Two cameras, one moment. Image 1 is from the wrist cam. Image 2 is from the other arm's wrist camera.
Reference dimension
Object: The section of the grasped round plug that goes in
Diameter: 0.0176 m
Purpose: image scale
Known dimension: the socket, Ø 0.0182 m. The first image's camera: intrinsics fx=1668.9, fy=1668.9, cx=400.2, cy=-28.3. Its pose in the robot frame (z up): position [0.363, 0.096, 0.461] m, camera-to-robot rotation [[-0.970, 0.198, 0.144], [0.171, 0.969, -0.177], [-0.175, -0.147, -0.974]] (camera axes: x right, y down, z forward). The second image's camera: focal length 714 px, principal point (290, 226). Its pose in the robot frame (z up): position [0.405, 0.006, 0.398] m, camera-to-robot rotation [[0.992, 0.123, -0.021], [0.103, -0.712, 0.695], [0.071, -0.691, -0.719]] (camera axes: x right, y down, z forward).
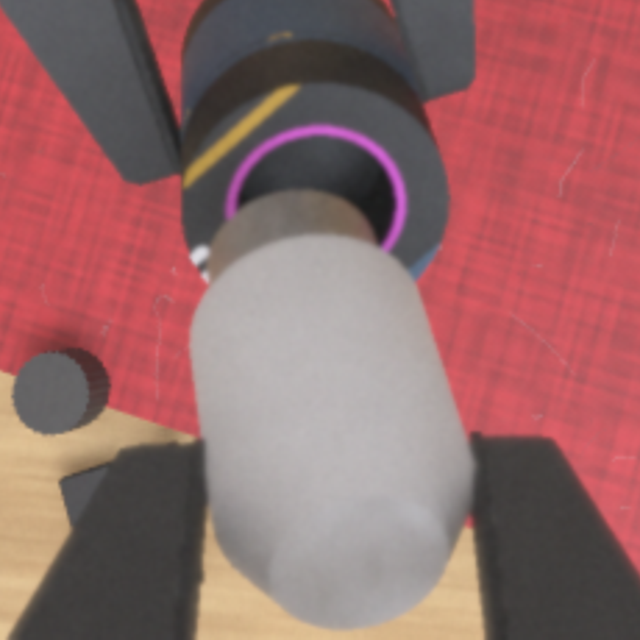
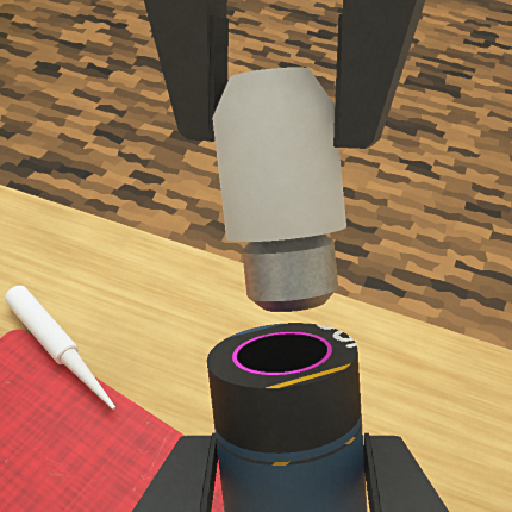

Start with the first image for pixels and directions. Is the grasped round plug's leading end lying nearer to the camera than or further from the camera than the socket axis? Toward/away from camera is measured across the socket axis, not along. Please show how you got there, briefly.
The first image: tip at (288, 246), socket at (316, 208)
The second image: tip at (294, 304), socket at (282, 352)
Let g be the gap along the axis, d the offset away from the first image's camera, and s the offset to the right in the first image
s ≈ -3.6 mm
In the first image it looks 3.4 mm out along the axis: 0.46 g + 0.89 d + 0.02 s = 3.4
In the second image it looks 8.8 mm out along the axis: 0.91 g + 0.4 d + 0.1 s = 8.8
Solving: g = 10.8 mm, d = -1.7 mm
=> nearer
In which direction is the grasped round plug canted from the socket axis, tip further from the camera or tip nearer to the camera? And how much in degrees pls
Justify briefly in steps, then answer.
Tip at (288, 246)
30 mm back along its center line: (333, 446)
If it were straight, that would be at (309, 410)
The difference has a component of 41.8 px further from the camera
At about 9.63 px/mm, that's 41.8 / 9.63 = 4.3 mm
Its back end leans asin(4.3 / 30) = 8° that way, so its tip points nearer to the camera
=> nearer, 8°
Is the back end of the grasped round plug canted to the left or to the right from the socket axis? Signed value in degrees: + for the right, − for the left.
3
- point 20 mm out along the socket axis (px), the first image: (331, 300)
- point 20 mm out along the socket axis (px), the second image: (273, 256)
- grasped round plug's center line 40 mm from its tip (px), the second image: (271, 94)
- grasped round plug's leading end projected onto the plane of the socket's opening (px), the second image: (298, 356)
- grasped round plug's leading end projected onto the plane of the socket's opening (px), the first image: (282, 199)
